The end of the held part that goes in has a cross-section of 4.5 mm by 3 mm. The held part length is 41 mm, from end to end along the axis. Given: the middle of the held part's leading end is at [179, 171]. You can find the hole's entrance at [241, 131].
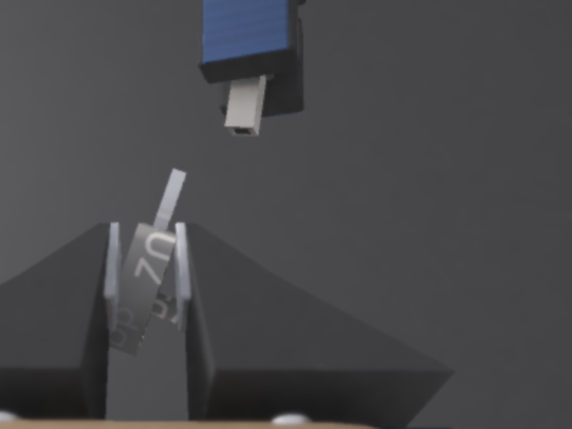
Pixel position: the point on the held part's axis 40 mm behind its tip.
[121, 338]

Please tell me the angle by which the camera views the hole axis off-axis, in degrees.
74.8°

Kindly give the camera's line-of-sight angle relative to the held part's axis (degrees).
84.4°

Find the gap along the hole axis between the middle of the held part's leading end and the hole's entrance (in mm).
13.8 mm

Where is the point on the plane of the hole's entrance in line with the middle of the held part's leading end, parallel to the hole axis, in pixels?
[189, 110]

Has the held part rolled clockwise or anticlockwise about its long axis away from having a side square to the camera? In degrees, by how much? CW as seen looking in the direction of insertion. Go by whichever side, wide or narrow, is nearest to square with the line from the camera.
Can't tell exactly from this view: probably between 17.0° clockwise and 17.0° anticlockwise. I'd look again from closer, or from another side.

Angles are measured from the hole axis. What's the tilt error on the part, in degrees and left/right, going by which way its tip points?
11.3° right

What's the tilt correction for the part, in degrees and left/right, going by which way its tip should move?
11.3° left

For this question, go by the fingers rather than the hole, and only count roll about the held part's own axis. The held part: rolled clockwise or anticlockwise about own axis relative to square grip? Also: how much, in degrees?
Unclear from this view: somewhere between 24.0° clockwise and 10.0° anticlockwise. I'd look again from closer, or from another side.

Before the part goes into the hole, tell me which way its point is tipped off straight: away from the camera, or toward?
Toward

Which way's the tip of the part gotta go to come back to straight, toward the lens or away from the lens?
Away

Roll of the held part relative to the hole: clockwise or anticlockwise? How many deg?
Unclear from this view: somewhere between 30.0° clockwise and 3.0° anticlockwise. A closer look or another angle would help.

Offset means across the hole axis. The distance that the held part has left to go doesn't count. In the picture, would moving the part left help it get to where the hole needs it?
No

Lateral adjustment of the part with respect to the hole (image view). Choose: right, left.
Right

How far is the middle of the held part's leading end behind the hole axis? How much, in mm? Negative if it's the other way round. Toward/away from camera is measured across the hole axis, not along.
-11.9

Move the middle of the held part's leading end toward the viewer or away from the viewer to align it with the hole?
Away

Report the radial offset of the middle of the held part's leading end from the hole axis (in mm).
17.5 mm
